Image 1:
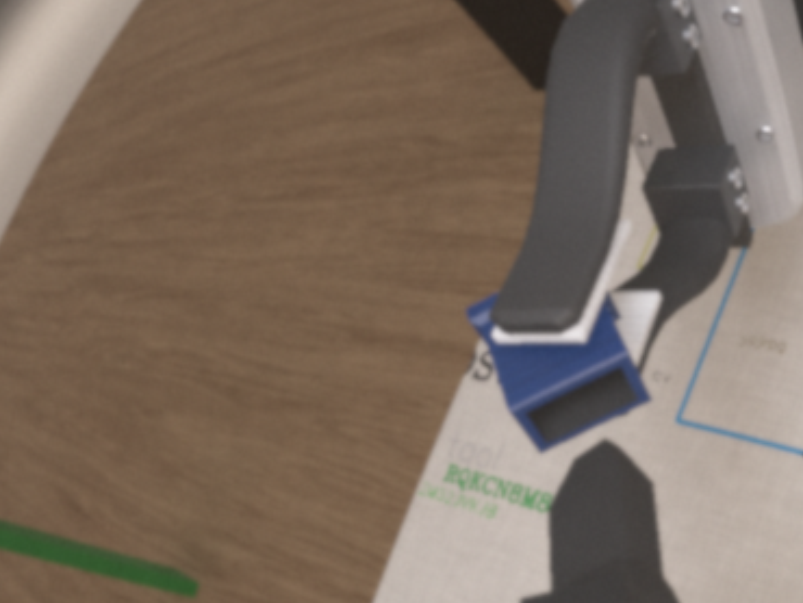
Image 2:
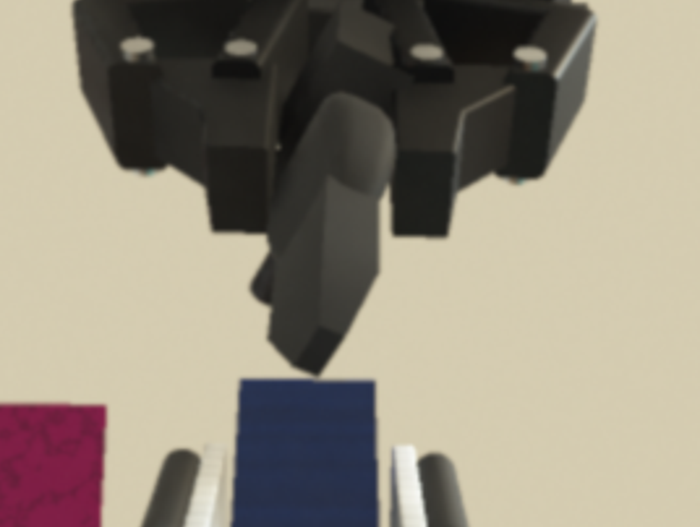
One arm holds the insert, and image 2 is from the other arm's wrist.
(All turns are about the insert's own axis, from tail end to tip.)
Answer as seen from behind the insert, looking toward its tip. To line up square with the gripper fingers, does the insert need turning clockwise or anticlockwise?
Clockwise

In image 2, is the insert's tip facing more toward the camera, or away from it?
Toward

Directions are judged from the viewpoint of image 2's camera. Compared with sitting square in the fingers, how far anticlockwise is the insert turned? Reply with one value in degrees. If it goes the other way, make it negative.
-26

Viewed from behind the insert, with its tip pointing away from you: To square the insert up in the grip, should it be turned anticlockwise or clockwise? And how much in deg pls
Clockwise, 26°
